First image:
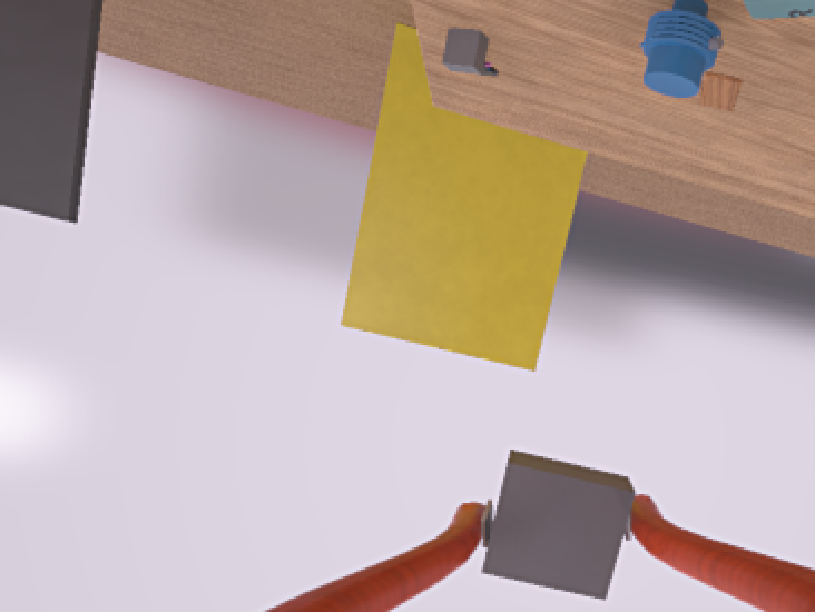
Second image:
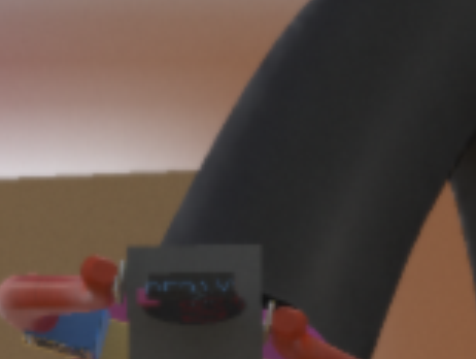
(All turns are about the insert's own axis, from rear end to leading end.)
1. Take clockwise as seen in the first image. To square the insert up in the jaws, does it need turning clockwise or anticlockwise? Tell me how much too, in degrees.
16° anticlockwise
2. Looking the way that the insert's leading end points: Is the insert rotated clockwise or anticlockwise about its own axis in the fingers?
clockwise
